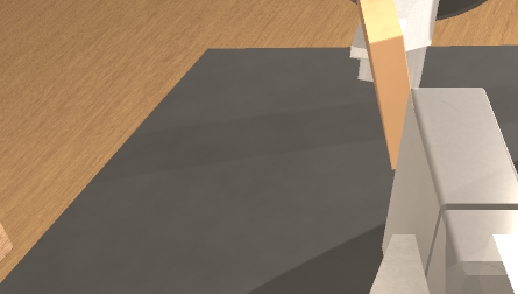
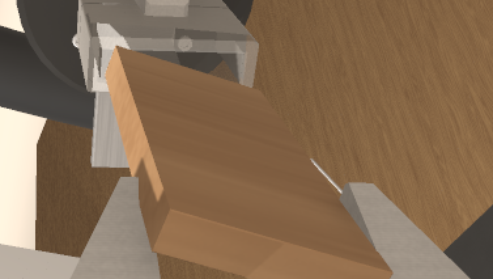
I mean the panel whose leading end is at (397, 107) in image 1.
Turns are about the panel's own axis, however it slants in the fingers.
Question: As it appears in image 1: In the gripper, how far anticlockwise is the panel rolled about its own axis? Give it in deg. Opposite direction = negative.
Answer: +16
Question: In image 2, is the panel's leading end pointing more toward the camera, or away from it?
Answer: away
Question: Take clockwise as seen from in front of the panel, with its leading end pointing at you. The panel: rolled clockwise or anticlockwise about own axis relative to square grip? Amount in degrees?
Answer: 16° anticlockwise
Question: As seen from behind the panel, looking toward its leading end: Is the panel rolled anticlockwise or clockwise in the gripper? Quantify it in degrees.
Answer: 16° clockwise
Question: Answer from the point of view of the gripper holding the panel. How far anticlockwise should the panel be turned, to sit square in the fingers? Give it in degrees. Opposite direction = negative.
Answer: +16
